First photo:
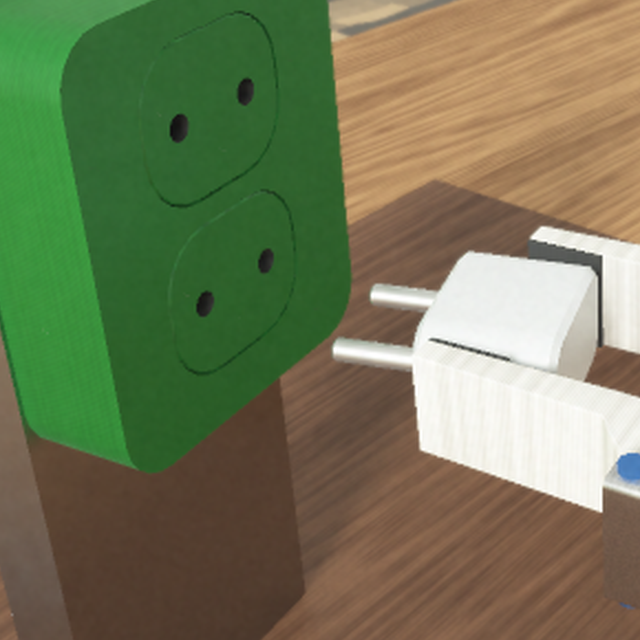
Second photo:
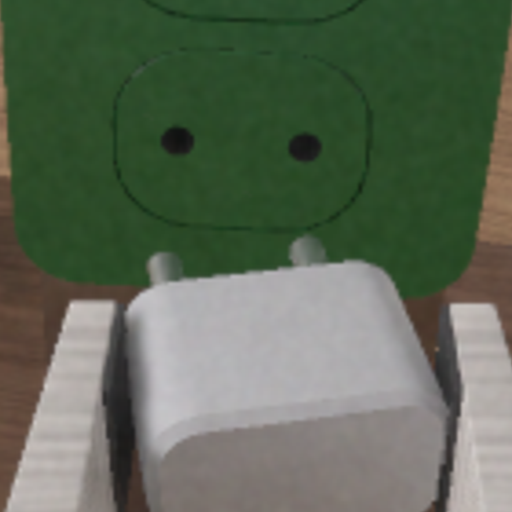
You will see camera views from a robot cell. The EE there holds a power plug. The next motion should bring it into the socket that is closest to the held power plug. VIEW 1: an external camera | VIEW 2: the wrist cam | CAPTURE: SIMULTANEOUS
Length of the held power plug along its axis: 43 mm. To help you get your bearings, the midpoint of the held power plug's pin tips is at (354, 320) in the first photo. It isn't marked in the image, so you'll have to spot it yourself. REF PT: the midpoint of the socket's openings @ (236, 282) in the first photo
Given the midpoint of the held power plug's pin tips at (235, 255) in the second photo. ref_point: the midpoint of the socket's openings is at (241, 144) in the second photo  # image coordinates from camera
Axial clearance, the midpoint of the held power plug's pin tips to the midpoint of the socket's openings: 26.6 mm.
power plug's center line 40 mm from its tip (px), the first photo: (563, 349)
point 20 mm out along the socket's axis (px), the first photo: (323, 305)
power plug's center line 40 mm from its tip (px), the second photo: (297, 464)
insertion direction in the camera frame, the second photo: [0.02, -0.59, 0.81]
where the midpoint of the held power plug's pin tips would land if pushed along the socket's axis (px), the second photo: (241, 154)
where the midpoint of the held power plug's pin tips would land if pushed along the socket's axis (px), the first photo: (237, 289)

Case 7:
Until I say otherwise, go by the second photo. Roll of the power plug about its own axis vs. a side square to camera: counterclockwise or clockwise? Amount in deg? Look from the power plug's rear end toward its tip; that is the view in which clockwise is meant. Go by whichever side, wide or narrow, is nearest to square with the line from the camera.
clockwise, 13 degrees

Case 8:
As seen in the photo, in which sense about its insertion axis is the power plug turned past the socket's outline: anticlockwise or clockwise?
anticlockwise

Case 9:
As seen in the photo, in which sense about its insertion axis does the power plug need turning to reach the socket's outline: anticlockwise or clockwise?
clockwise

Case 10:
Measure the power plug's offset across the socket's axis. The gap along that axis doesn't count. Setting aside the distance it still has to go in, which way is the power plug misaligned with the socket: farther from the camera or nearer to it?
Farther

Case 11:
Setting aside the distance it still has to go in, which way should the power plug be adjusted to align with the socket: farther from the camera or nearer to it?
Nearer

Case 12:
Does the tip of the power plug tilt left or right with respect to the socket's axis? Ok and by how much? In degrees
left, 12 degrees

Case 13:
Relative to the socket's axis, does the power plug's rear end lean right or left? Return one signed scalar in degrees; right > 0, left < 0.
12

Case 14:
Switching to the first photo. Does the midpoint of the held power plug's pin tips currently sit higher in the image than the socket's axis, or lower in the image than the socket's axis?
lower

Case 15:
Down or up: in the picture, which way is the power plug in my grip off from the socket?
down
